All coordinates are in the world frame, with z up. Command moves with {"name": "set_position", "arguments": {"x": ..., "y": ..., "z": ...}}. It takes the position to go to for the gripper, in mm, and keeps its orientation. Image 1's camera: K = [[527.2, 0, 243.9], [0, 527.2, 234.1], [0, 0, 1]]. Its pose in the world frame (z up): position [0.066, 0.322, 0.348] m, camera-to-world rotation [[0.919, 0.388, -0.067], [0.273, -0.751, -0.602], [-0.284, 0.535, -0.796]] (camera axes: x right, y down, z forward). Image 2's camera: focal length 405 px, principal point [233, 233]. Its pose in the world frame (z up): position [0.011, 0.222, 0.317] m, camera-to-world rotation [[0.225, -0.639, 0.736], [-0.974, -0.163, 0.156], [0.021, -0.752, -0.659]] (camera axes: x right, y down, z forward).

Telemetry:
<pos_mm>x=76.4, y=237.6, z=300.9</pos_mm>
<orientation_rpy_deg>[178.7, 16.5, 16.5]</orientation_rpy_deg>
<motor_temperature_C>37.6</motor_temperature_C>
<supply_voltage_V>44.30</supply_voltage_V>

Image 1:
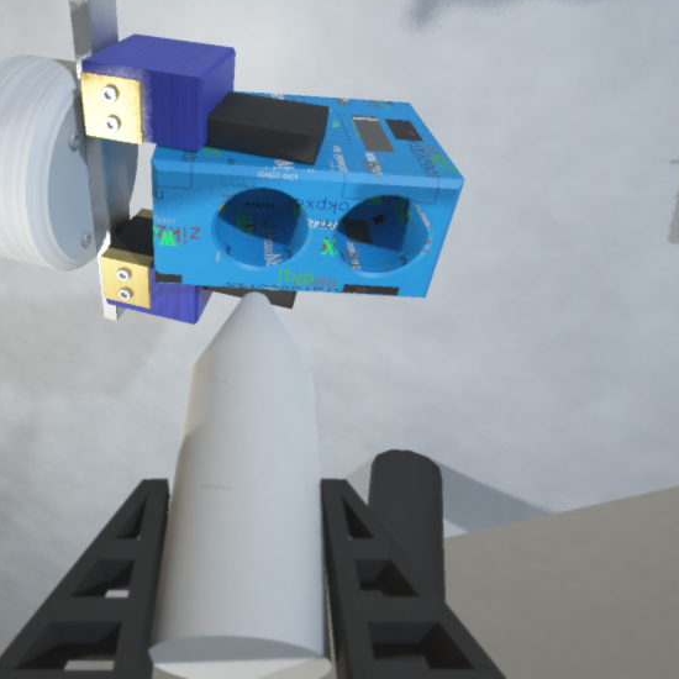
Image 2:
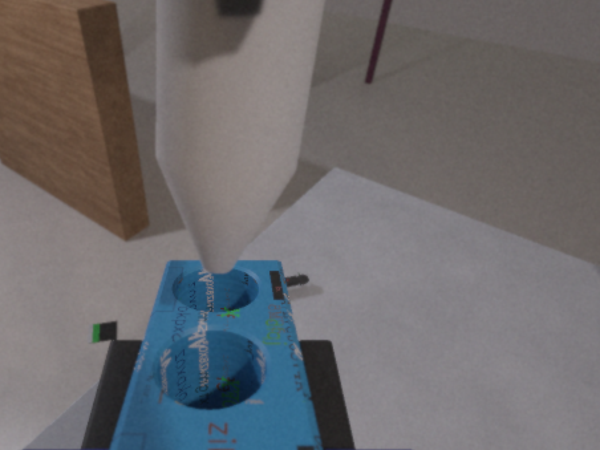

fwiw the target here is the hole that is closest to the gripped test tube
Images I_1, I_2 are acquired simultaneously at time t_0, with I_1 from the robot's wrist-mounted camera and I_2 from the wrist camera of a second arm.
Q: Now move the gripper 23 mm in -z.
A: {"name": "set_position", "arguments": {"x": 76.4, "y": 237.6, "z": 277.9}}
